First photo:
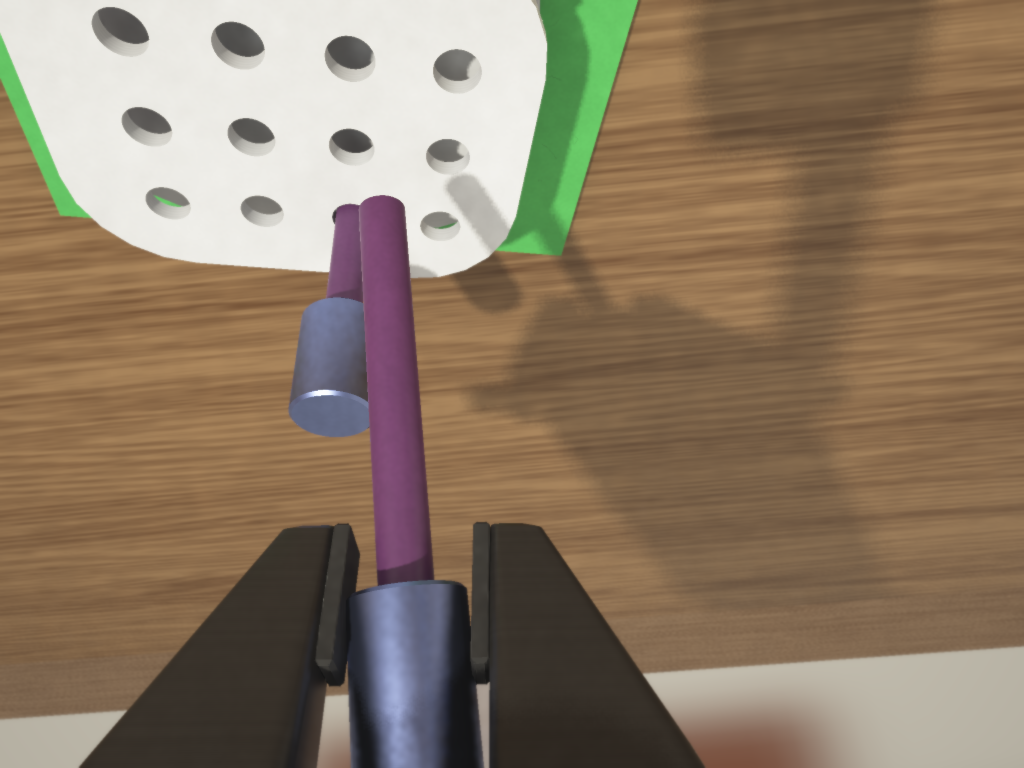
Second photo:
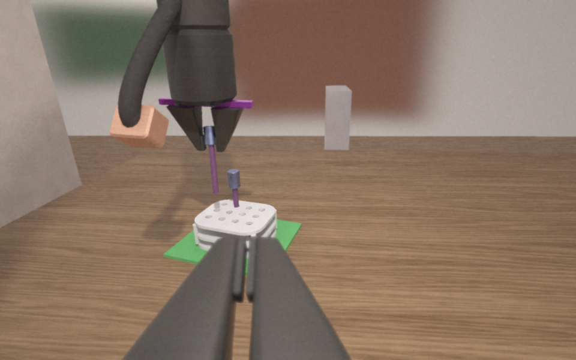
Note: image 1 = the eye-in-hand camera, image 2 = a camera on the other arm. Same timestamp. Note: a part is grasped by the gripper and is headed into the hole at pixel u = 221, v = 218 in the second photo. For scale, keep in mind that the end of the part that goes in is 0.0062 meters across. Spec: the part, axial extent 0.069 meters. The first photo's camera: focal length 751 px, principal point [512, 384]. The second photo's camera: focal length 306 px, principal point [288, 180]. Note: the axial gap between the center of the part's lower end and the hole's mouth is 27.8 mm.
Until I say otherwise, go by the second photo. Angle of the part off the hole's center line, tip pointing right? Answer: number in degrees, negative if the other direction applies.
-1
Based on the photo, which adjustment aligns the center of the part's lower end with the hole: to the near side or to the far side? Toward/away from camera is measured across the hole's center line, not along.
Near side
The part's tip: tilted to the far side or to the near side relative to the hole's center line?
Near side
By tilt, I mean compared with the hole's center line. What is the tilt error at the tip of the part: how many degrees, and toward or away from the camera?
12° toward the camera
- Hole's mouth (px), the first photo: [350, 59]
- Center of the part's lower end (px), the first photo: [382, 209]
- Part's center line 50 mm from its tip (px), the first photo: [406, 586]
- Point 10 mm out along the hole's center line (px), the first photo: [345, 99]
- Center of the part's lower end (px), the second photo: [216, 192]
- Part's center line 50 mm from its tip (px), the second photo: [211, 145]
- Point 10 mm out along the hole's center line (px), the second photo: [220, 210]
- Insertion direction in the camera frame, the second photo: [0.02, 0.93, 0.36]
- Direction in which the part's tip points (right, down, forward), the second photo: [0.06, 0.99, 0.16]
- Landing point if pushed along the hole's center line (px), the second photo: [218, 216]
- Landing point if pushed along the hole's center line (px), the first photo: [391, 86]
